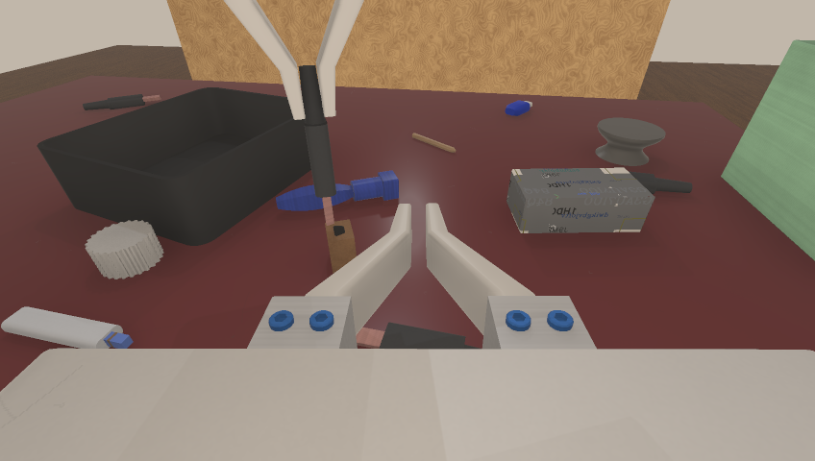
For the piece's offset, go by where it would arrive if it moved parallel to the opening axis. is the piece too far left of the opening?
yes
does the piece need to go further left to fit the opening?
no
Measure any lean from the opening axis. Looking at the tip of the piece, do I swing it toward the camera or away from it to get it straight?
Away
